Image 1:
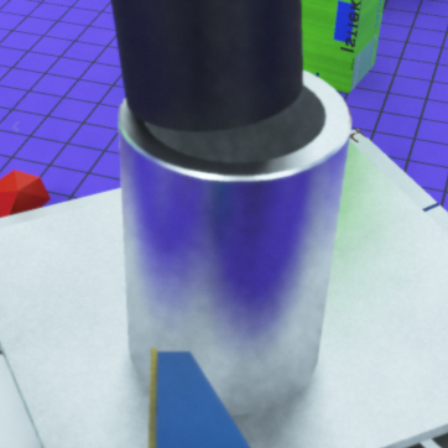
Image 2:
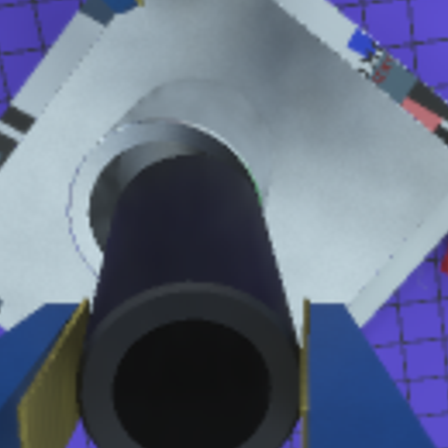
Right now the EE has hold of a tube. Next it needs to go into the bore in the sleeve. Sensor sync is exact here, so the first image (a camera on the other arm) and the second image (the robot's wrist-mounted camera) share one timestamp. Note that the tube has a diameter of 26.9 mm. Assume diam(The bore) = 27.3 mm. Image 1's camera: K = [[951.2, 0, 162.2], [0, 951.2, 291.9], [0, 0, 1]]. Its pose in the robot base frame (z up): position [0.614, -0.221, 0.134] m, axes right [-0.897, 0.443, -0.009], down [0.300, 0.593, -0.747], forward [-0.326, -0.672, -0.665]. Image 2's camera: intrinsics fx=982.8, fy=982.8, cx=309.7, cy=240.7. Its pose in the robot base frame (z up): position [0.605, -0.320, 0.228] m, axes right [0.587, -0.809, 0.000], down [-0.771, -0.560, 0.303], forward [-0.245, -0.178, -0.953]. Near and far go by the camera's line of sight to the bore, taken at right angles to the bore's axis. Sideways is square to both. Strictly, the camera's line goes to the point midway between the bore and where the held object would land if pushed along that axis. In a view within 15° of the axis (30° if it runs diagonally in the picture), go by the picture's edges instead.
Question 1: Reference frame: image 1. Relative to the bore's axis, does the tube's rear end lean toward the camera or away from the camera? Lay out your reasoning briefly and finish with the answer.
If it were straight, the tube would be seen about 60° from end-on
It's seen about 64° from end-on
Its rear end leans 64 - 60 = 4° away from the camera, so its tip points toward the camera
So: away

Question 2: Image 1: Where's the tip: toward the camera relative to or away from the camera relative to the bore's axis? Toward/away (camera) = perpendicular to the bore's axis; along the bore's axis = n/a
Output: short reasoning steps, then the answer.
Image 1: tip at (213, 88), bore at (234, 111)
Image 2: tip at (189, 229), bore at (165, 215)
Let g be the gap along the axis, d the offset away from image 1's camera, and s the offset to the right in image 1
s ≈ -3.2 mm
In image 1 it looks 3.3 mm out along the axis: 0.86 g + 0.51 d + 0.01 s = 3.3
In image 2 it looks 4.7 mm across the axis (right is positive): 0.79 d - 0.62 s = 4.7
Solving: g = 1.8 mm, d = 3.4 mm
So: away
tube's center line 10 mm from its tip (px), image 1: (208, 25)
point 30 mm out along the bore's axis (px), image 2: (137, 272)
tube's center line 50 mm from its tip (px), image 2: (191, 345)
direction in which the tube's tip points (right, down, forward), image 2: [-0.12, -0.31, 0.94]
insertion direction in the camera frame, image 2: [0.00, -0.30, 0.95]
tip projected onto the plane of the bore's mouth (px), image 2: (190, 226)
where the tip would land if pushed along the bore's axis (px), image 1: (213, 98)

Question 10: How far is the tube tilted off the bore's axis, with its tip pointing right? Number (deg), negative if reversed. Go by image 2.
-7
